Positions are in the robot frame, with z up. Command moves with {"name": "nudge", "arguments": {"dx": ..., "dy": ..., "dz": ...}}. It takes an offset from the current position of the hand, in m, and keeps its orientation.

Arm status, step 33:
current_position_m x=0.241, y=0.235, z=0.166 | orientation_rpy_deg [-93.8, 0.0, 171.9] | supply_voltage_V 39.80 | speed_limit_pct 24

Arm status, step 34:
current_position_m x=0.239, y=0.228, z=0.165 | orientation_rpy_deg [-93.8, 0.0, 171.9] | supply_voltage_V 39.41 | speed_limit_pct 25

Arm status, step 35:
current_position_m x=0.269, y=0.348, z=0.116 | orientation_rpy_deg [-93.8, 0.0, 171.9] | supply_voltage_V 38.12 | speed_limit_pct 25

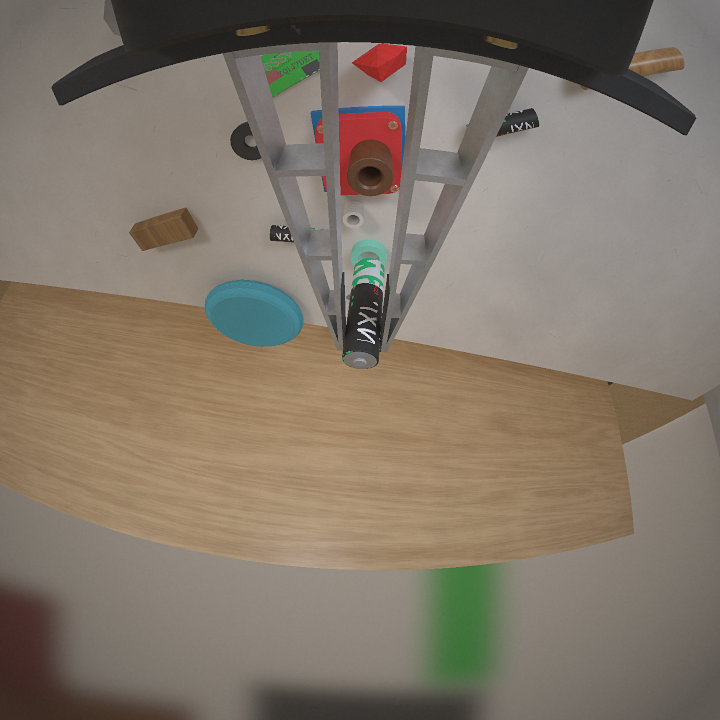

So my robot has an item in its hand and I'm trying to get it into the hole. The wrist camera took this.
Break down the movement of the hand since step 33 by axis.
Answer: x=0.028, y=0.113, z=-0.050

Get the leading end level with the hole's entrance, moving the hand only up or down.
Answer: {"name": "nudge", "arguments": {"dx": 0.000, "dy": 0.000, "dz": -0.079}}

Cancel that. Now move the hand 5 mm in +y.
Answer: {"name": "nudge", "arguments": {"dx": 0.000, "dy": 0.005, "dz": 0.000}}

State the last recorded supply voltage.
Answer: 38.12 V
